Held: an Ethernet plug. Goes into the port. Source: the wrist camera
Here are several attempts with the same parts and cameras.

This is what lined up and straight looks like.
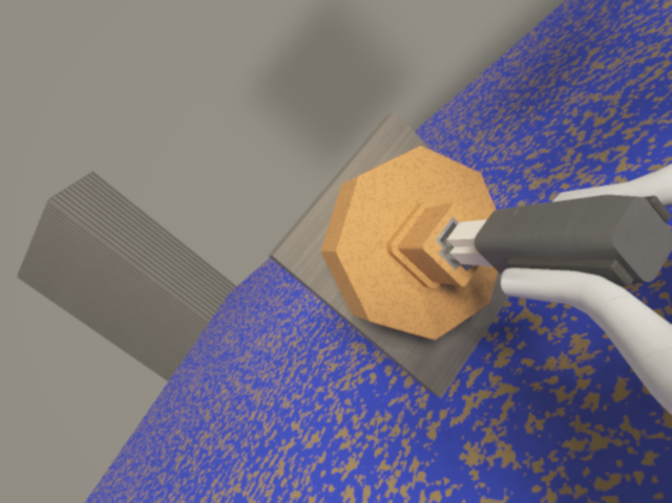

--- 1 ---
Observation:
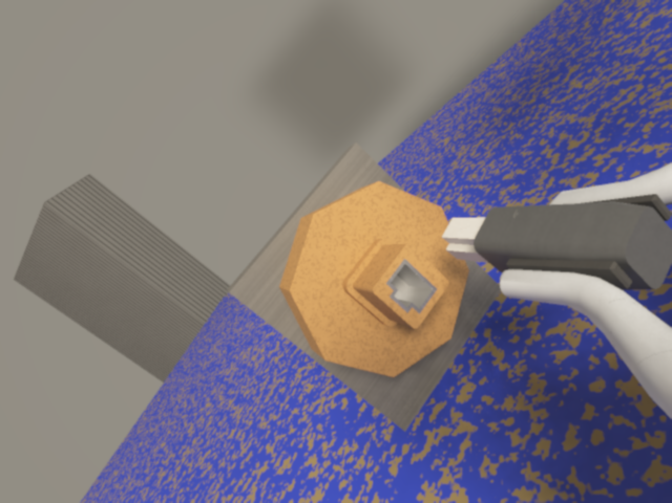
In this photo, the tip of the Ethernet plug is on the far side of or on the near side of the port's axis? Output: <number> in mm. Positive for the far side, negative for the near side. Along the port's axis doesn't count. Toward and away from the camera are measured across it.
11.5
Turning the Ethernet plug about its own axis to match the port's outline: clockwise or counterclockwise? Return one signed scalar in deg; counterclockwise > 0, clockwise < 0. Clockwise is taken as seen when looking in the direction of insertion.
-8

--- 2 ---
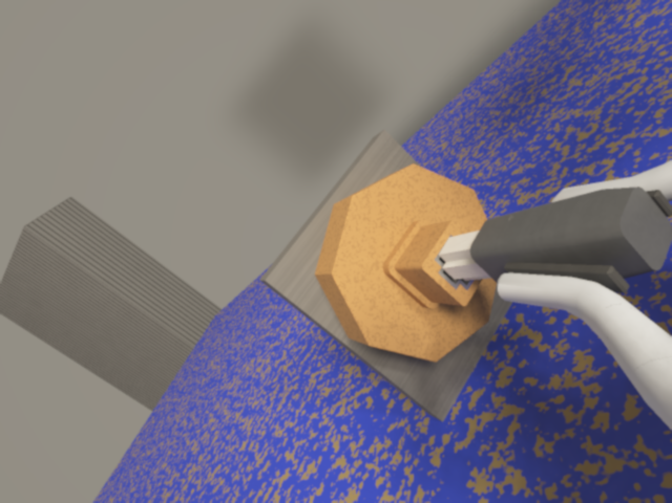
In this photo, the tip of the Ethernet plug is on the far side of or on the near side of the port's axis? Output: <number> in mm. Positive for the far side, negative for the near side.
-1.2
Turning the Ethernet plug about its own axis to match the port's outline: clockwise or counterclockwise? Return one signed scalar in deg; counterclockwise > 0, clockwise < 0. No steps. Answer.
1

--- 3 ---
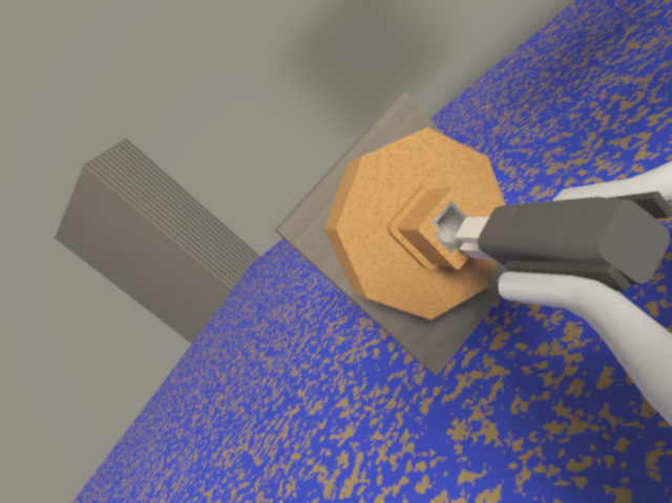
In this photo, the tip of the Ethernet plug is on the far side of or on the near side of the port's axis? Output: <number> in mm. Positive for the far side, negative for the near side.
3.3
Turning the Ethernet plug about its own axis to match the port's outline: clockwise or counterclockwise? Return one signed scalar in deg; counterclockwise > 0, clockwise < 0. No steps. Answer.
-11

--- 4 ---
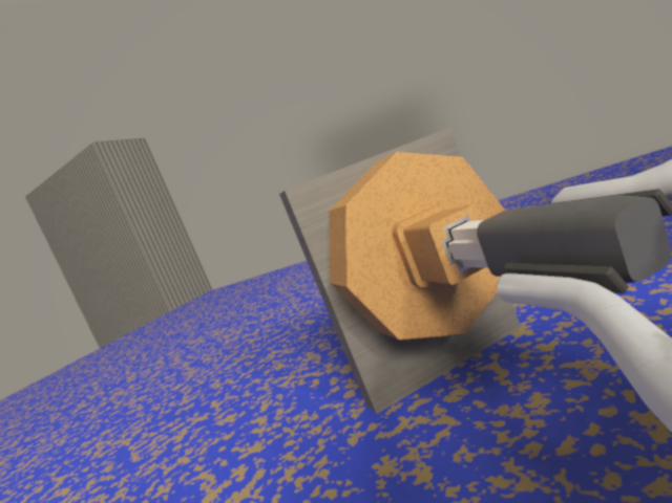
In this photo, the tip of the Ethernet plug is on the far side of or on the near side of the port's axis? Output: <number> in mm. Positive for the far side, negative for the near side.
-0.2
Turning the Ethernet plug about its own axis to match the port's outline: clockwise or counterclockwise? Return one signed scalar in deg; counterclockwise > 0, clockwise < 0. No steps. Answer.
0

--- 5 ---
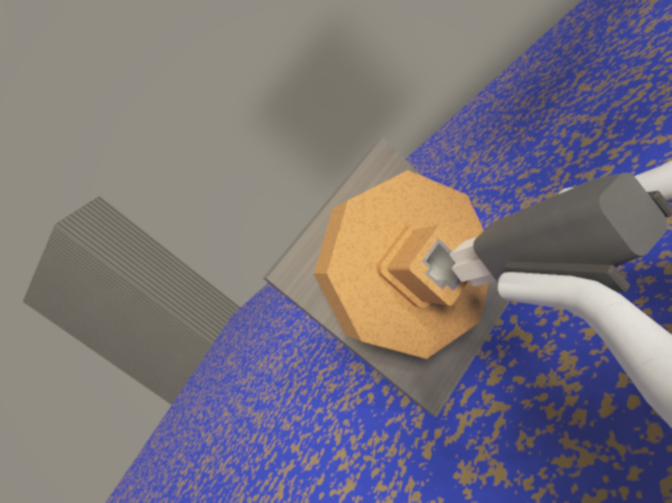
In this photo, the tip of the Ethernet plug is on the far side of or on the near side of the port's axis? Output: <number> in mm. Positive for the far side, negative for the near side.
2.2
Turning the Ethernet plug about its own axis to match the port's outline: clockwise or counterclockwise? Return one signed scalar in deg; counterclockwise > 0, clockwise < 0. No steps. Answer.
14
